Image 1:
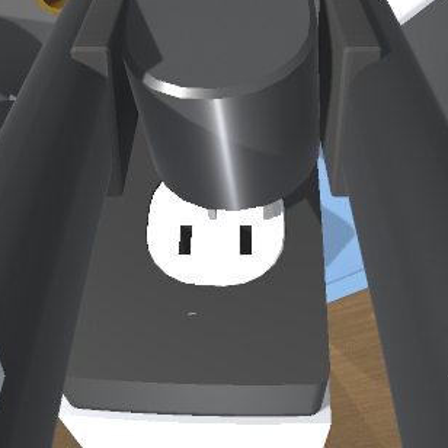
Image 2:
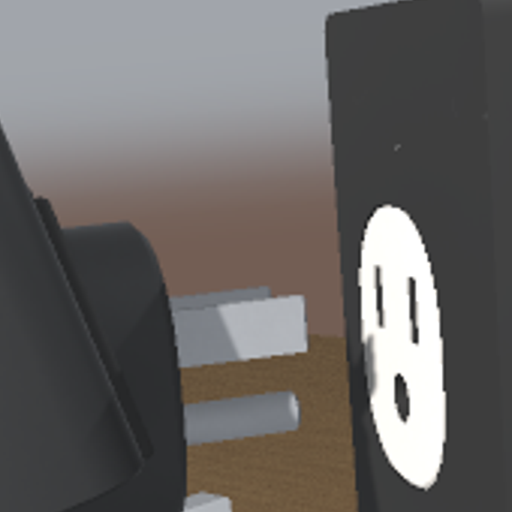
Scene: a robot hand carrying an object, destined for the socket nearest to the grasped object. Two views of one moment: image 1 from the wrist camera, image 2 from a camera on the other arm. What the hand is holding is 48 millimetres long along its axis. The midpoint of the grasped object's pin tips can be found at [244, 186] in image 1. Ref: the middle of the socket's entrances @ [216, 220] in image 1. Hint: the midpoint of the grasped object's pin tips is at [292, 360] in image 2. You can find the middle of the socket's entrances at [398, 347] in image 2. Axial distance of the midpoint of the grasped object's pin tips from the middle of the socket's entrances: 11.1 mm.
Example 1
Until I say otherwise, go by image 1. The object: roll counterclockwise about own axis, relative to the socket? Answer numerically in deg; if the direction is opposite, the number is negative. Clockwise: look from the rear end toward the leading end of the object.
2
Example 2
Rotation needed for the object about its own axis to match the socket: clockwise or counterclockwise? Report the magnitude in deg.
Clockwise, 2 degrees
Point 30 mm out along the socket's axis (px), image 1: [209, 131]
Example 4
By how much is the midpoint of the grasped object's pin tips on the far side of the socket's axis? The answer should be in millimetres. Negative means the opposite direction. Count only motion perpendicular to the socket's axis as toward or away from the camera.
0.7
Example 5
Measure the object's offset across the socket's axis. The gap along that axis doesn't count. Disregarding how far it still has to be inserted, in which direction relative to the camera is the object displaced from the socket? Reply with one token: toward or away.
away
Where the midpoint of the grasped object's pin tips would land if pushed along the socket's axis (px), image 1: [245, 215]
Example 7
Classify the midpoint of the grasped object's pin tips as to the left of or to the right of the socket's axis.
Right
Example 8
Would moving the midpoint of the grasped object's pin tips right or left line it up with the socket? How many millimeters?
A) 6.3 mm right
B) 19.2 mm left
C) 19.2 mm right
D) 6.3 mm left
D
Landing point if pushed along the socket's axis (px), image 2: [382, 349]
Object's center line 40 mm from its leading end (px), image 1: [222, 44]
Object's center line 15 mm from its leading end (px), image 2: [168, 376]
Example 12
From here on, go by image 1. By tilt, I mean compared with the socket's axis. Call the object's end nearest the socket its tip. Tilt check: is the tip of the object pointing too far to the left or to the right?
right
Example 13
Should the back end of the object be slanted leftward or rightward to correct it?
It should be slanted rightward.
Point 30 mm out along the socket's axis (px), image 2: [140, 379]
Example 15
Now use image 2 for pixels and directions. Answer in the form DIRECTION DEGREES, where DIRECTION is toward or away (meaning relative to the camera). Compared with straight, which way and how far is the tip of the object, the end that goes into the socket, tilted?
away 4
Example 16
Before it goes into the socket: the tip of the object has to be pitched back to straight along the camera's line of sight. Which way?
Toward the lens
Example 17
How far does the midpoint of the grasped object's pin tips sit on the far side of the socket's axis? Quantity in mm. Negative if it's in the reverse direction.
6.4
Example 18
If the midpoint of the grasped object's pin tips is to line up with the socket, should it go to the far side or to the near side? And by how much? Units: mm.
Near side, 6.4 mm
